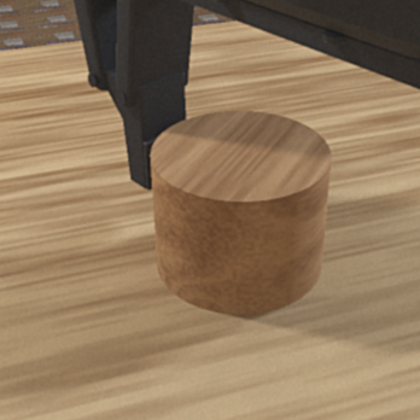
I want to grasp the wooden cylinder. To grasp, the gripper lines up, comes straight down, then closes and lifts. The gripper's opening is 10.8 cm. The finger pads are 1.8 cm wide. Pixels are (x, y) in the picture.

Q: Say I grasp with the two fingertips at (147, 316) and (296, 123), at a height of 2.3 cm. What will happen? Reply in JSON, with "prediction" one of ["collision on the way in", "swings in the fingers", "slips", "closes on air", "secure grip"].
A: {"prediction": "secure grip"}
